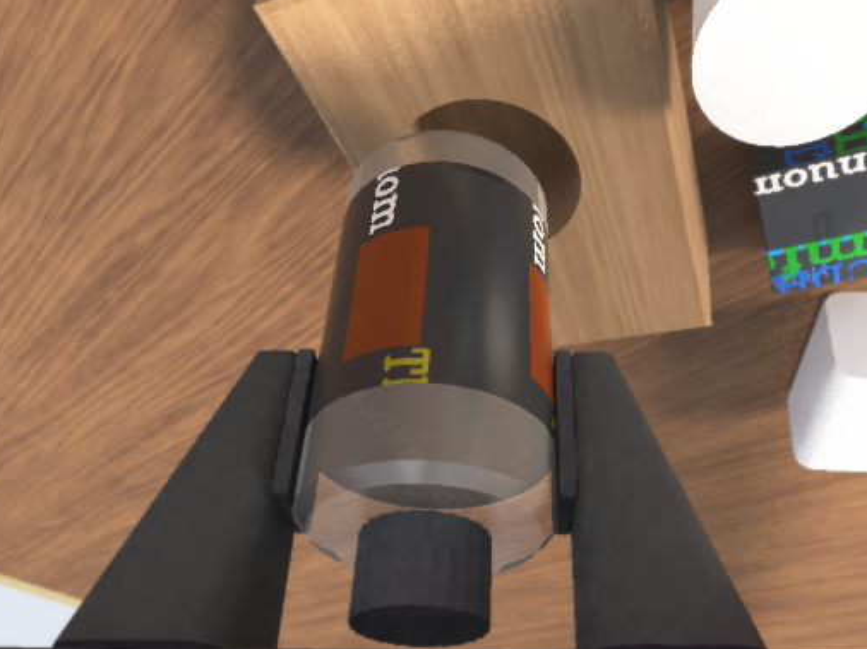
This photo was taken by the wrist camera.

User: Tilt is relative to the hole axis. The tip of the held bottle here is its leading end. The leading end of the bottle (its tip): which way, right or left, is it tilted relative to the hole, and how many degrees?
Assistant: Left, 6°

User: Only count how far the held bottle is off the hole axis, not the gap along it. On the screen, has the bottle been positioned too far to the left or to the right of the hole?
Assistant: It has been positioned too far to the left.

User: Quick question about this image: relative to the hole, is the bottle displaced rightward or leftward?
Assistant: It's displaced leftward.

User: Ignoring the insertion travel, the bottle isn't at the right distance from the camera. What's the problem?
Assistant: It's too close to the camera.

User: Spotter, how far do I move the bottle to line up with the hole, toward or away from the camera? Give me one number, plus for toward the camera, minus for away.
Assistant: -4 mm

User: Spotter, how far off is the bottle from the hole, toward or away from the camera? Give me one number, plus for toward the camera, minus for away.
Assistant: +4 mm
